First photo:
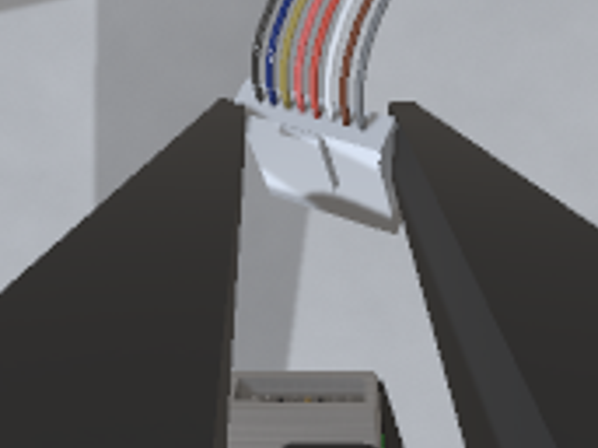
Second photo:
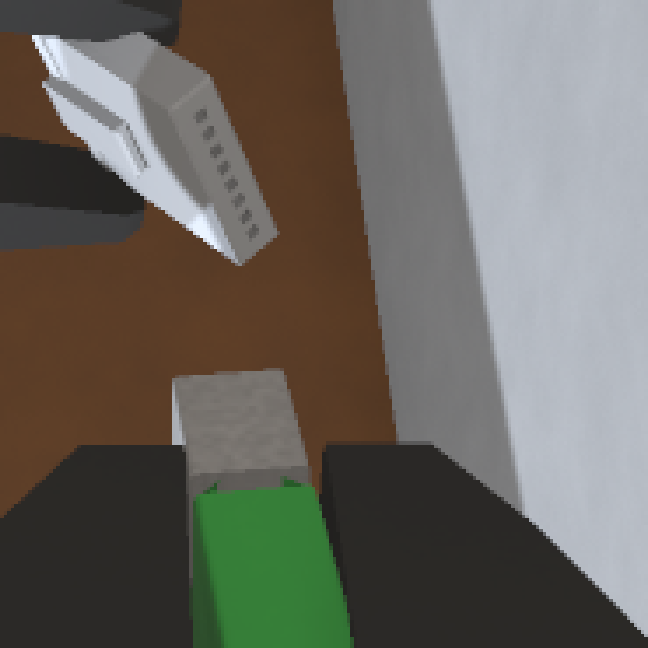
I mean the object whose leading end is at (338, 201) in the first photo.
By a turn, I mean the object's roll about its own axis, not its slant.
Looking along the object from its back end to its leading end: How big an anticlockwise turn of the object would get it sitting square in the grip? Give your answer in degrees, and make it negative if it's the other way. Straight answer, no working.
25.2
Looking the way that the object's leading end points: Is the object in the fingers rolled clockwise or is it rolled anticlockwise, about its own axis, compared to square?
Clockwise
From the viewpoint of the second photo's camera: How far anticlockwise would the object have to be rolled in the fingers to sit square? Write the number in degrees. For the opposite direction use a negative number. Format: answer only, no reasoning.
-25.2
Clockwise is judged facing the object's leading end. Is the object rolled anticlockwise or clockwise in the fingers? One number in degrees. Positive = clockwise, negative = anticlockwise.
-25.2
